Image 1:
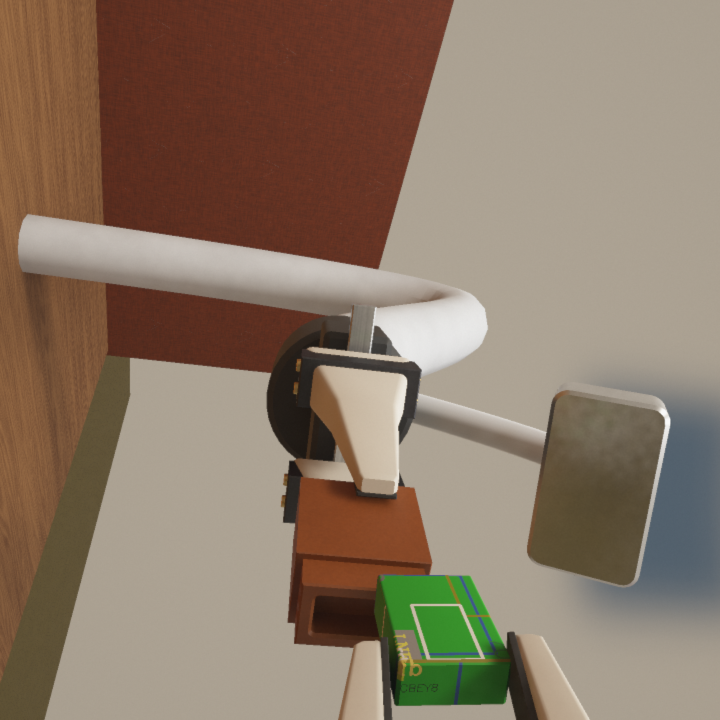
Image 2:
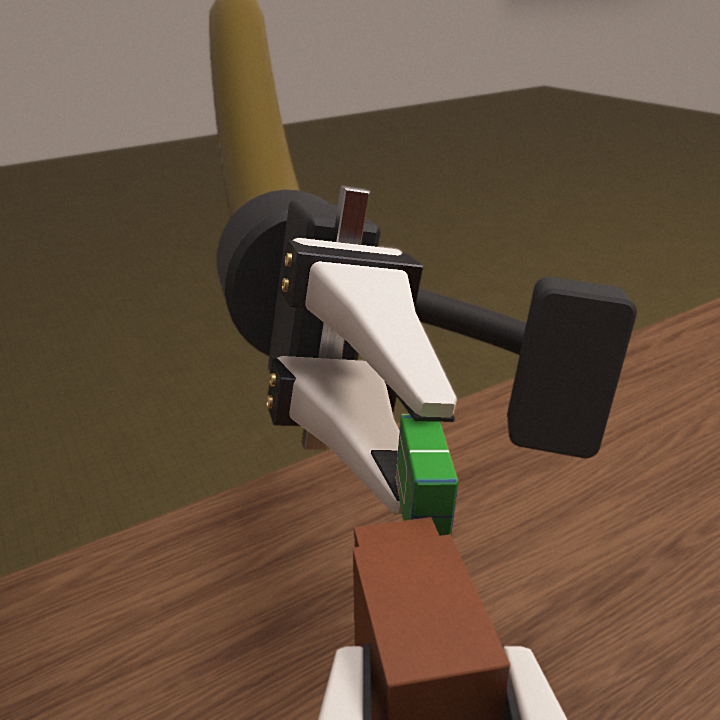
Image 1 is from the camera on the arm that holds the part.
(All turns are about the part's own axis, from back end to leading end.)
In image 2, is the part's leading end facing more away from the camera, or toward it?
Toward
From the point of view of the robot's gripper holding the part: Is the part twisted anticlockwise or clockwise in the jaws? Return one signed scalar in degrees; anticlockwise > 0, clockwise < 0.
-8
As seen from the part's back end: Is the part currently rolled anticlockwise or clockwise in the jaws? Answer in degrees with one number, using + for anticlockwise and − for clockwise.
-8
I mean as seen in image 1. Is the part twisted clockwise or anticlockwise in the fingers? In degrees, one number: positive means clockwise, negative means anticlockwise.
8
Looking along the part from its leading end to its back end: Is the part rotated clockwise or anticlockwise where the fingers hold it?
Anticlockwise
